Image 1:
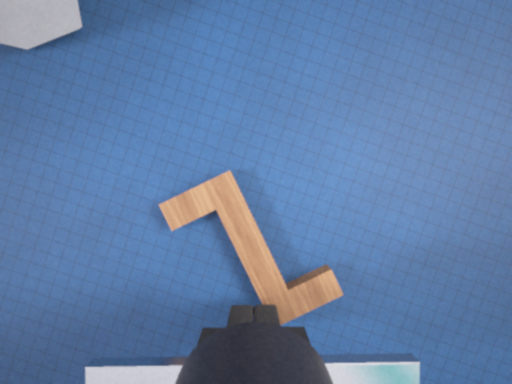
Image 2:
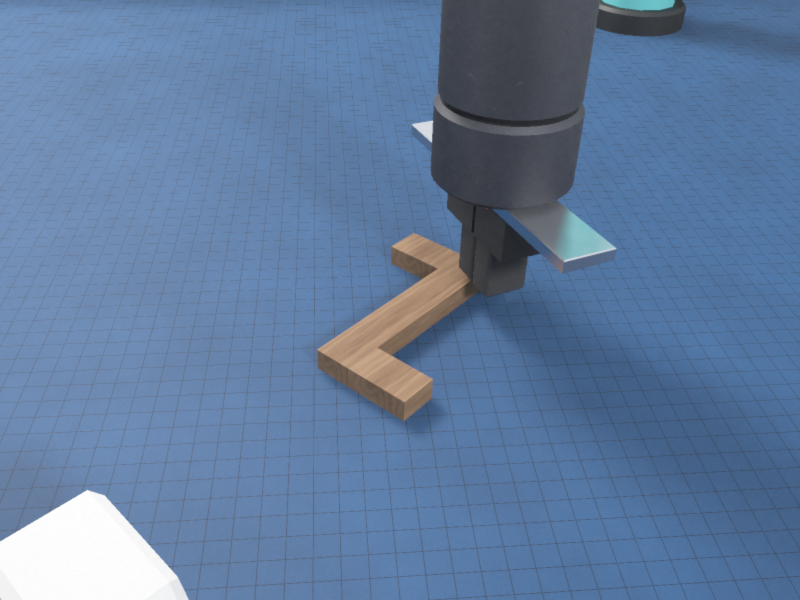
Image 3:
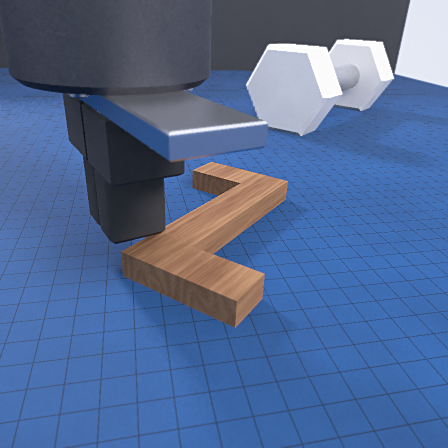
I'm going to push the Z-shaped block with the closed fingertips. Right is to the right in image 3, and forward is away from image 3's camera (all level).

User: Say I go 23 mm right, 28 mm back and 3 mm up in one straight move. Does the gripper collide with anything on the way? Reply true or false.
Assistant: false
